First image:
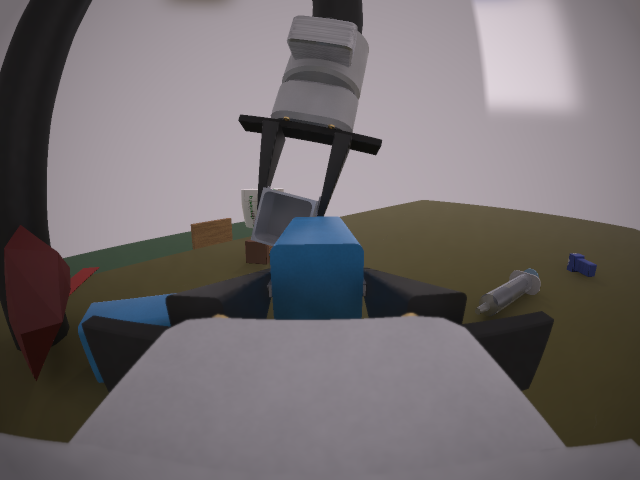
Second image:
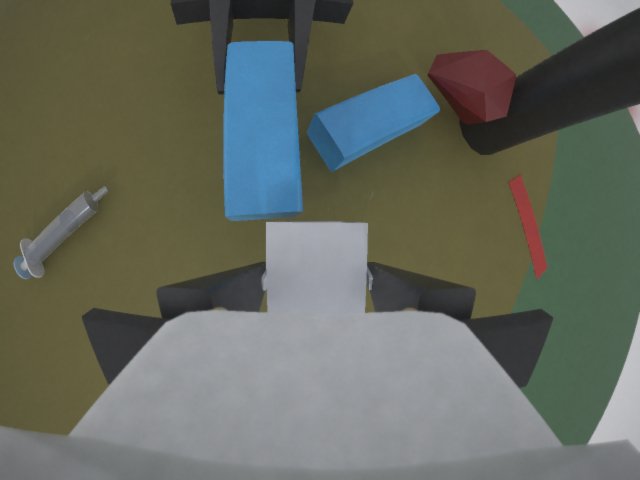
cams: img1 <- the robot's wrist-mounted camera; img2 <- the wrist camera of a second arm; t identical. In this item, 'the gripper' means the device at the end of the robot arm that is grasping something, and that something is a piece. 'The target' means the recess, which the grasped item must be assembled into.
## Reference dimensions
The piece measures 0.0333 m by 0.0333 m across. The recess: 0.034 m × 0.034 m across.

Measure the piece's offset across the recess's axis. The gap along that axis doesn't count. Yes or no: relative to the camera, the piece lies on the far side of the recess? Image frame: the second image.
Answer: Yes

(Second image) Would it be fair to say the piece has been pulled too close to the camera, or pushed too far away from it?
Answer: pushed

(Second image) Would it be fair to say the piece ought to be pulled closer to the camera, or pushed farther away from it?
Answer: pulled

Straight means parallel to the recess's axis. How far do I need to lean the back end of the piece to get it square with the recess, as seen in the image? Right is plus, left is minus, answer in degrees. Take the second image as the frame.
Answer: 4°

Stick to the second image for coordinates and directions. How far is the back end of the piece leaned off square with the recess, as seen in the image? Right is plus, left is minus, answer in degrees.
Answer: -4°

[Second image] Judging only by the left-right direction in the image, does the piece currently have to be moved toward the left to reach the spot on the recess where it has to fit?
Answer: No

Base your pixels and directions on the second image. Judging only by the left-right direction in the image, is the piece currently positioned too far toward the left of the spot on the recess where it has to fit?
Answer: Yes

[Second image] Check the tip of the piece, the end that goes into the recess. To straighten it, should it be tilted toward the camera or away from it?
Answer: Away from it

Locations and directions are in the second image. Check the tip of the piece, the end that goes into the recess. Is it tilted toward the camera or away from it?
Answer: Toward the camera
